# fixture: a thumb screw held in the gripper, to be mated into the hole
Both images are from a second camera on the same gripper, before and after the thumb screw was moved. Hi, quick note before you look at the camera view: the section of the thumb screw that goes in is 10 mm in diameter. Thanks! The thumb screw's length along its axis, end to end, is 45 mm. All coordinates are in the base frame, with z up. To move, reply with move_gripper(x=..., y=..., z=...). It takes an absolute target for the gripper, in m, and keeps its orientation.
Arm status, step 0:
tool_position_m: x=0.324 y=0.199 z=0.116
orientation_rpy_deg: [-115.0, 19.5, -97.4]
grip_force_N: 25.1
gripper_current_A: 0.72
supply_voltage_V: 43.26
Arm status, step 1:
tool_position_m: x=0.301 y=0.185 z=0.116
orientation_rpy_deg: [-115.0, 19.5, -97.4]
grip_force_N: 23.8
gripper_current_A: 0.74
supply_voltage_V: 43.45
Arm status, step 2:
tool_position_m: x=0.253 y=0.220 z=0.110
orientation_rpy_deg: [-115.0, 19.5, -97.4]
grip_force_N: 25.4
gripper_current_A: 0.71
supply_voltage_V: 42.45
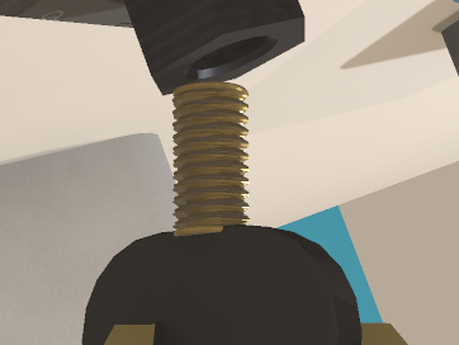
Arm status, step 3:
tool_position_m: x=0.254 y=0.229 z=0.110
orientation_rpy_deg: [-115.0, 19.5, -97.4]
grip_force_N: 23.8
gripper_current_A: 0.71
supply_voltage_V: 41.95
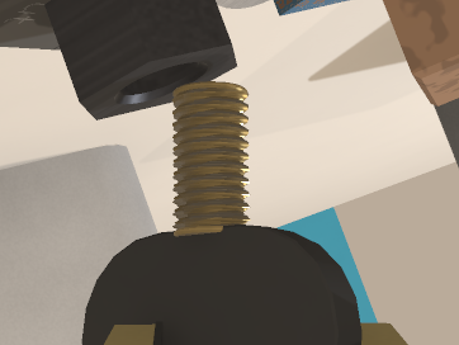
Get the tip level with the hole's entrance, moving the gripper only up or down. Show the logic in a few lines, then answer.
Now at x=0.254 y=0.229 z=0.110
Move by x=0.000 y=0.000 z=-0.003
x: 0.254 + 0.000 = 0.254
y: 0.229 + 0.000 = 0.229
z: 0.110 - 0.003 = 0.107
=> move_gripper(x=0.254, y=0.229, z=0.107)
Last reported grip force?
23.8 N
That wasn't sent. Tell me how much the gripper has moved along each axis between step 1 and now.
x=-0.047 y=0.044 z=-0.006
